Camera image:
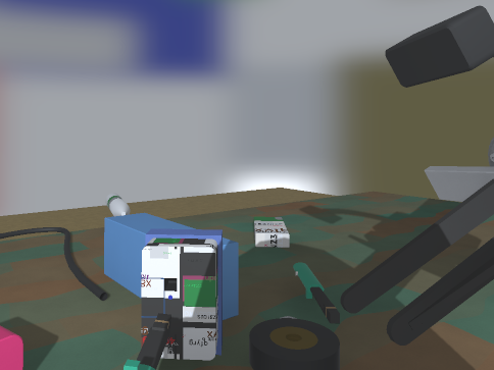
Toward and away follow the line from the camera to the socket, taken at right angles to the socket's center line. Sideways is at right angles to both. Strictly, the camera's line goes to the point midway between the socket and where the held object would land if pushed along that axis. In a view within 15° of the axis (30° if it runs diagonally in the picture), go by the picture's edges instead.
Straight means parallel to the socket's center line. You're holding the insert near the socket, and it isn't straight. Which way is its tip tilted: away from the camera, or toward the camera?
away

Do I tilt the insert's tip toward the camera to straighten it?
Yes.

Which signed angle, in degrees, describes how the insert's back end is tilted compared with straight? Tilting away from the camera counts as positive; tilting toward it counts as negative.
-3°

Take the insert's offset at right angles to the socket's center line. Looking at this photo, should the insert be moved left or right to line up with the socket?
It should be moved left.

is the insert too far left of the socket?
no

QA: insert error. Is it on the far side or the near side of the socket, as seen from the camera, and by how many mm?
Far side, 2 mm
